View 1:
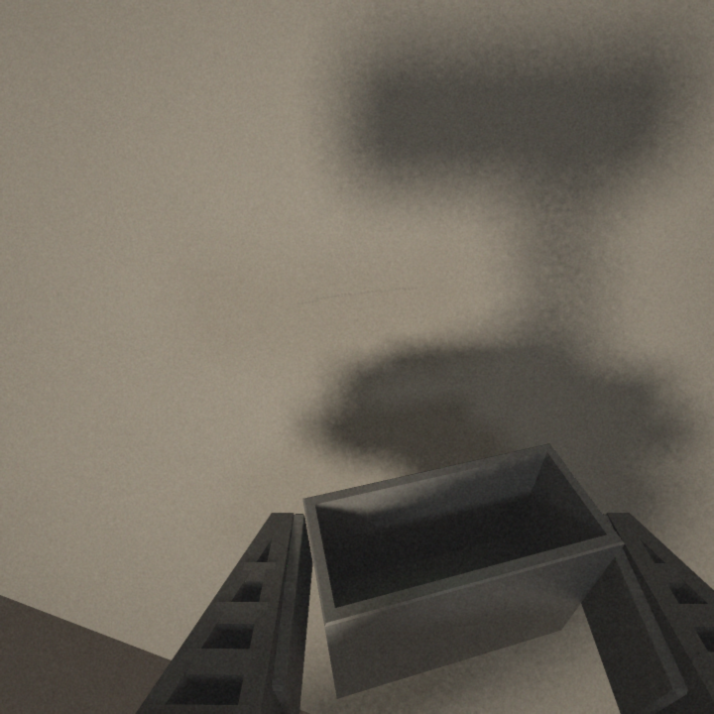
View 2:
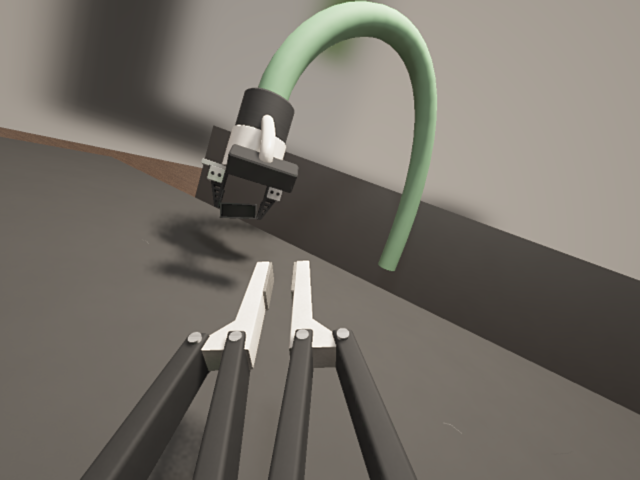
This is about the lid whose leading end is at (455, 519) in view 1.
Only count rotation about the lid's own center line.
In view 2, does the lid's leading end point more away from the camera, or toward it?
Toward
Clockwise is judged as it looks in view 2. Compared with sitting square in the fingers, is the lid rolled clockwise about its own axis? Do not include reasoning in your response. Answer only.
No
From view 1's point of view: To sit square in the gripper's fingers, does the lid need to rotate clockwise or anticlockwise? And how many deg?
Clockwise, 15°
